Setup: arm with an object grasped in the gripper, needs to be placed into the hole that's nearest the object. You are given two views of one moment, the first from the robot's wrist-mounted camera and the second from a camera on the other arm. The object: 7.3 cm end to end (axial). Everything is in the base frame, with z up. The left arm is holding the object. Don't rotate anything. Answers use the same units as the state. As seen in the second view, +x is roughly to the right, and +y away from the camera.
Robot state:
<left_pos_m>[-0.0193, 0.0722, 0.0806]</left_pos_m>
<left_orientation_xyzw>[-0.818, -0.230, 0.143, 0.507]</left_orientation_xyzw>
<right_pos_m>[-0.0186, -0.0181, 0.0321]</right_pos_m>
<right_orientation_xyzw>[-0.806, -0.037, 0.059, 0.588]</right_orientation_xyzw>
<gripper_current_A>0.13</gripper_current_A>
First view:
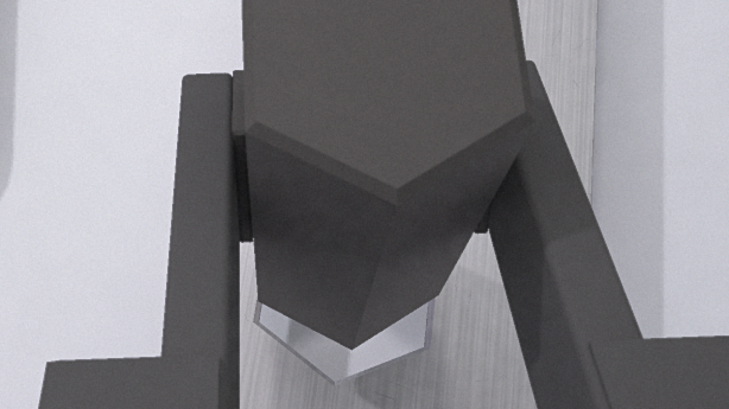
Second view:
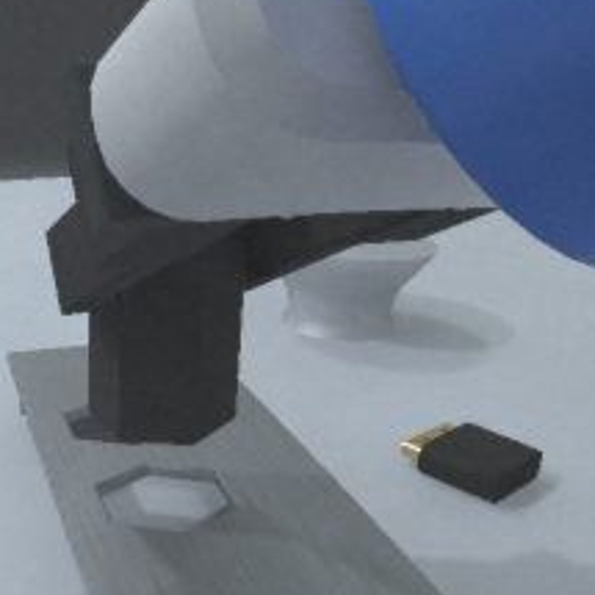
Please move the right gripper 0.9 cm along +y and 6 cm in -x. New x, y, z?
[-0.0786, -0.0091, 0.0321]
